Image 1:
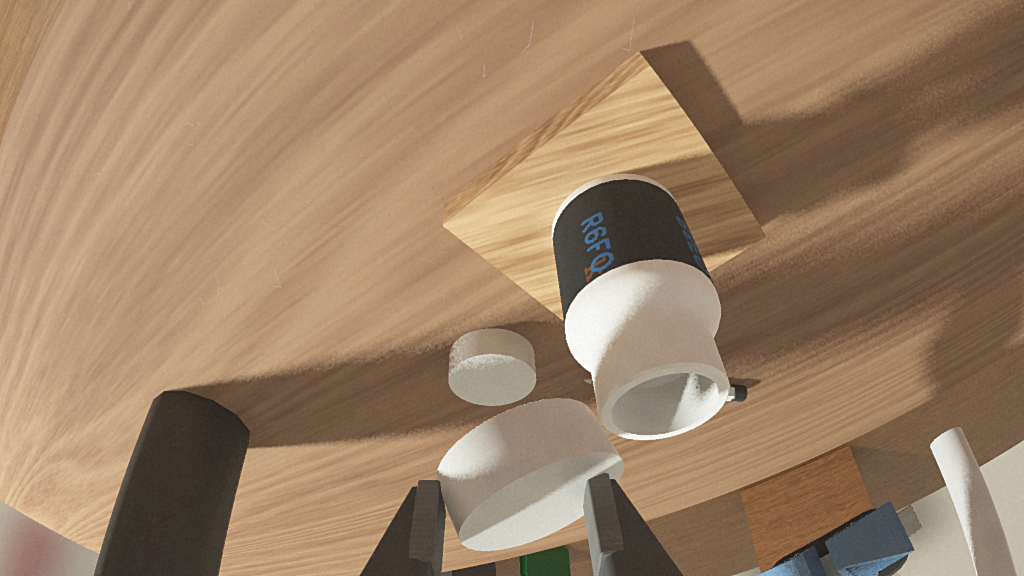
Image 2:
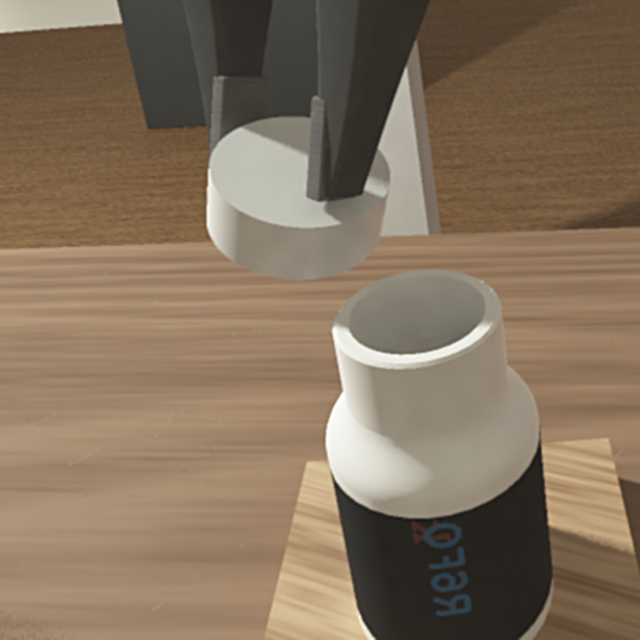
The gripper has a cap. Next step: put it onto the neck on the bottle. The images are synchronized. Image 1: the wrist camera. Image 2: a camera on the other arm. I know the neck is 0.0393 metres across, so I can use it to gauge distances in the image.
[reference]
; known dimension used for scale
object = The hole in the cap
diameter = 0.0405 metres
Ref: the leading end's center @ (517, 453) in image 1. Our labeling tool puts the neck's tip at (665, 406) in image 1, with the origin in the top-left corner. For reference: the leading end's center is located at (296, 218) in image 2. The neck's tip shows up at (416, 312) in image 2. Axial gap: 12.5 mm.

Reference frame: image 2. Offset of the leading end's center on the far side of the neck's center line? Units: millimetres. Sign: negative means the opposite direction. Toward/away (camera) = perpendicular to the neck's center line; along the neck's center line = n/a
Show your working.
Image 2: leading end at (296, 218), neck at (416, 312)
Image 1: leading end at (517, 453), neck at (665, 406)
Let g be the gap along the axis, d the offset away from image 2's camera, and s the offset to the right in image 2
s ≈ -25.3 mm
In image 2 it looks 28.3 mm out along the axis: 0.84 g + 0.54 d + 0.04 s = 28.3
In image 1 it looks 2.9 mm out along the axis: 0.86 g - 0.43 d - 0.28 s = 2.9
Solving: g = 12.5 mm, d = 34.8 mm
Answer: +34.8
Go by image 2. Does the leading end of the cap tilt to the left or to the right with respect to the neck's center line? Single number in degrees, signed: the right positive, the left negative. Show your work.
Leading end at (296, 218)
10 mm back along its center line: (299, 189)
If it were straight, that would be at (289, 184)
The difference has a component of 9.3 px to the right
At about 3.96 px/mm, that's 9.3 / 3.96 = 2.3 mm
Its tail end leans asin(2.3 / 10) = 13° that way, so its leading end points to the left
Answer: -13
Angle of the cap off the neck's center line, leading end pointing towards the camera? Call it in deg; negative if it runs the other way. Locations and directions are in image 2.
-16
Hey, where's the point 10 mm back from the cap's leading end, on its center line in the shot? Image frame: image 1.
(533, 484)
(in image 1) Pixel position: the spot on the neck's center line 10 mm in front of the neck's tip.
(672, 436)
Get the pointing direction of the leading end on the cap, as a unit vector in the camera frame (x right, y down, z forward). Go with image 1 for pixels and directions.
[-0.39, -0.62, 0.68]
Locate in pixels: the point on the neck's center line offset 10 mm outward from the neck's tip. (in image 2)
(411, 274)
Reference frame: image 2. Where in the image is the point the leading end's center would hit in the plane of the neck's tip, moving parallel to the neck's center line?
(304, 260)
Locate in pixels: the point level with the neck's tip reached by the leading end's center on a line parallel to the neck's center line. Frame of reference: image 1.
(515, 414)
